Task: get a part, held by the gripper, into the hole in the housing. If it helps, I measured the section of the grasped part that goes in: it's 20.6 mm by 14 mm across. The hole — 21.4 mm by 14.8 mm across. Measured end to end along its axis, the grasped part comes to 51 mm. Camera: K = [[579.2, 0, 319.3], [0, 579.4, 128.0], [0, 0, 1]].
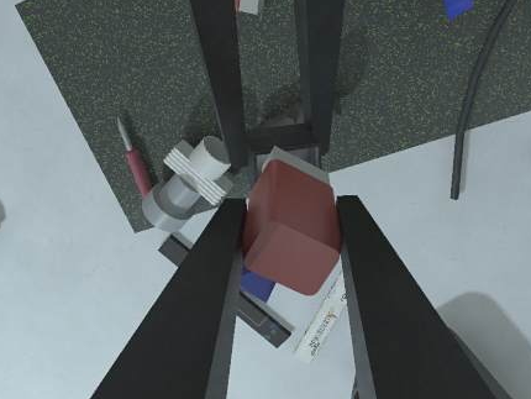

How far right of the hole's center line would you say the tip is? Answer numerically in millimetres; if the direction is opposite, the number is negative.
0.0

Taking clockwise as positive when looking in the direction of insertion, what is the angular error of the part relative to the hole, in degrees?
31.4°

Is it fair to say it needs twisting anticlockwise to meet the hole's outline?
Yes

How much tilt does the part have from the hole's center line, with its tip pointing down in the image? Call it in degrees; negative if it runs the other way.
-0.5

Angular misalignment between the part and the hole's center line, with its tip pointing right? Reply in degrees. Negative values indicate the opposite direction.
+14.2

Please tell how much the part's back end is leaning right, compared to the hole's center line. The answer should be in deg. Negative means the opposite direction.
-14.2
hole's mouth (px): [288, 171]
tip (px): [291, 176]
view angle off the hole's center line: 26.7°
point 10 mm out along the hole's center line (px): [295, 182]
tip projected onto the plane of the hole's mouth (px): [288, 171]
